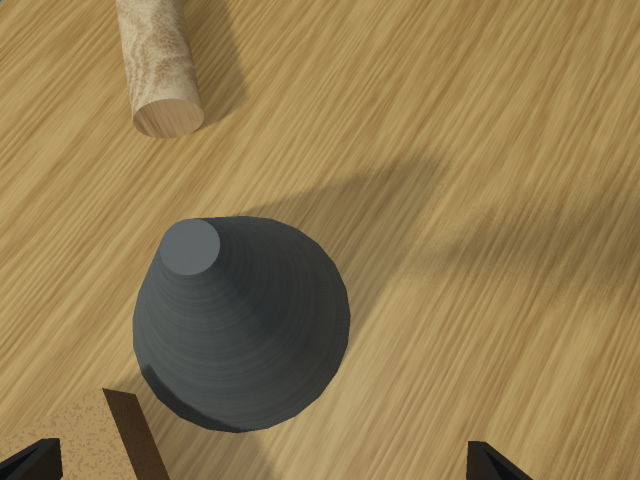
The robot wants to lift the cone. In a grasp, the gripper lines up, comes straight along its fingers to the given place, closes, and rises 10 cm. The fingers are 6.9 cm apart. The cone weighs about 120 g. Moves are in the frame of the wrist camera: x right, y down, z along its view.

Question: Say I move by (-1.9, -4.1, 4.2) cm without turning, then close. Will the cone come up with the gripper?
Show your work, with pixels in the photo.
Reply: Open fingertips: (66, 224) and (345, 225)
Their height above the table: 5.8 cm
Way in: clear.
The fingers overlap it by 2.3 cm from their tips.
They meet a corner or a slope.
That's too steep for friction to hold.
Answer: No
